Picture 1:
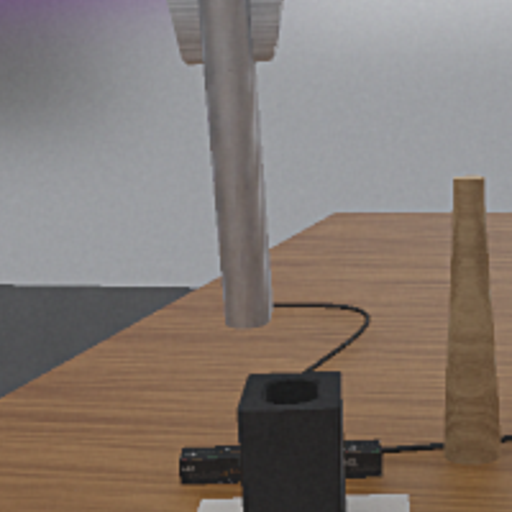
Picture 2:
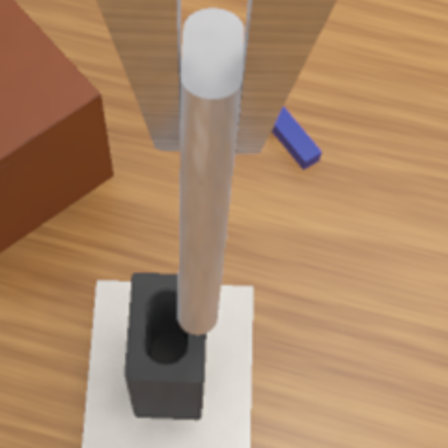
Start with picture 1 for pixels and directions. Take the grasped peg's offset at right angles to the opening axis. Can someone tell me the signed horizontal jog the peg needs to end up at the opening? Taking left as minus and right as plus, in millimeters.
+9.4 mm
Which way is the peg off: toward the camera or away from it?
Away from the camera, 1.0 mm.
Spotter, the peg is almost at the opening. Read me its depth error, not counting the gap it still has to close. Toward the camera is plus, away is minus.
-1.0 mm
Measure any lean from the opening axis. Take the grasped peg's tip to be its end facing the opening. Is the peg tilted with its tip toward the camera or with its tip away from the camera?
It's tilted 7° with its tip away from the camera.
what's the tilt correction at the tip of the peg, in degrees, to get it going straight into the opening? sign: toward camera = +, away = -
+7°
